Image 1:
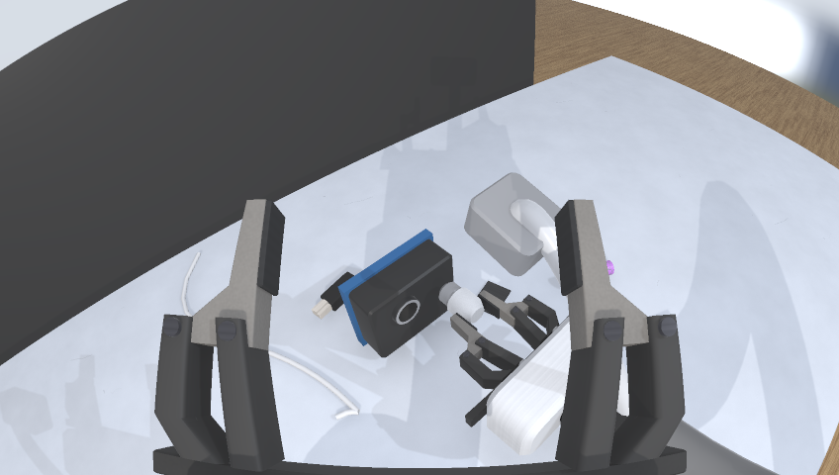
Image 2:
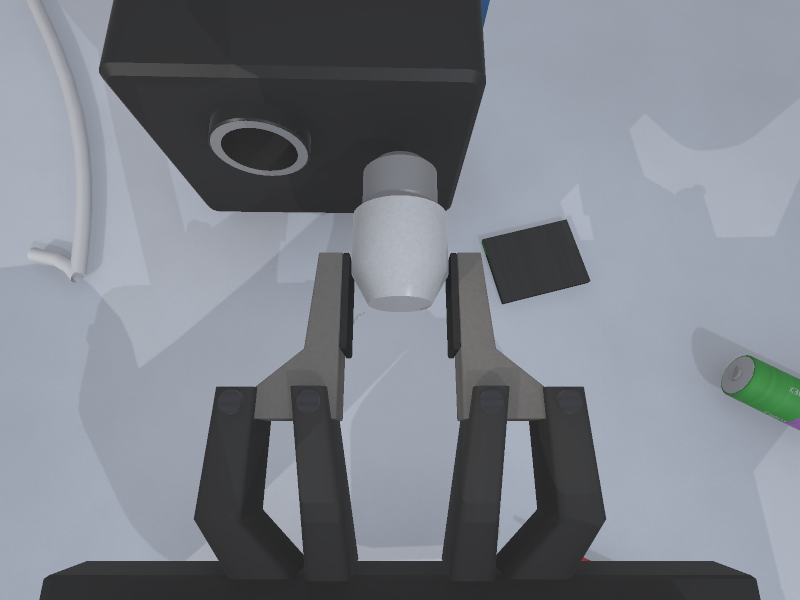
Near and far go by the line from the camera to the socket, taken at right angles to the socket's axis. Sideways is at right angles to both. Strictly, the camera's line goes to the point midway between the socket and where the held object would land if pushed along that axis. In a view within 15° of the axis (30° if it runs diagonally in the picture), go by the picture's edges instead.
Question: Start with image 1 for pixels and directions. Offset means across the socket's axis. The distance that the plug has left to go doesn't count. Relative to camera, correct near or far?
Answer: Near

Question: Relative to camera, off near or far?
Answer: Far

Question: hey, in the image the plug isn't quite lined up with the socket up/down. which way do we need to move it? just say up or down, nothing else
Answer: down
